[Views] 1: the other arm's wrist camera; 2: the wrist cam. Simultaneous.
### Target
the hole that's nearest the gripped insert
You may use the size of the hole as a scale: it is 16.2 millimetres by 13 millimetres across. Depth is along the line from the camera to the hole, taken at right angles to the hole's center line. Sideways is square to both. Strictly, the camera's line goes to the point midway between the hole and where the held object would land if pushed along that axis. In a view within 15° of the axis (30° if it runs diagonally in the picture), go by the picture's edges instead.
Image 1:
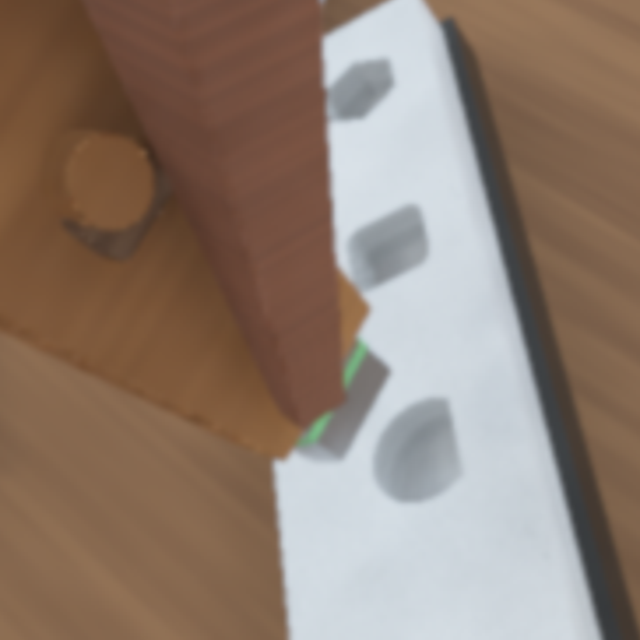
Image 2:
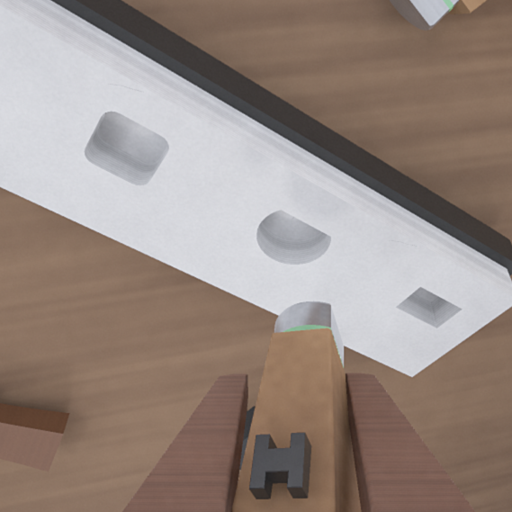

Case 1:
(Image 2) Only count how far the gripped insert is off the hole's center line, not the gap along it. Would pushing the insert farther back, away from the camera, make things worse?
Yes

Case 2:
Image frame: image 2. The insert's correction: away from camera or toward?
Toward the camera.

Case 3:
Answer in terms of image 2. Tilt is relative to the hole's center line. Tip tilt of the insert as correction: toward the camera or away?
As correction, the tip should be tilted 3° away from the camera.

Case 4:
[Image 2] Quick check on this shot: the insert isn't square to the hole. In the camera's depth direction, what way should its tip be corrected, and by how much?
Away from the camera, 3°

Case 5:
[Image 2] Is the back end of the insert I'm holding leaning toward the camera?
No.

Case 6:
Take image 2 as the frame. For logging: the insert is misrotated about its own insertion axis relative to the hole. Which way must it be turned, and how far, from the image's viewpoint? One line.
counterclockwise 43 degrees

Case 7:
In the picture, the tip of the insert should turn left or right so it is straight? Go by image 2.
left

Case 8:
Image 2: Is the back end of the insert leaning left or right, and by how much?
Left, 2°

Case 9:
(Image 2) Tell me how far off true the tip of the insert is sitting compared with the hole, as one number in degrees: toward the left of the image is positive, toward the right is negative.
-2°

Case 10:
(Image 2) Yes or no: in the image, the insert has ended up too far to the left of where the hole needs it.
No
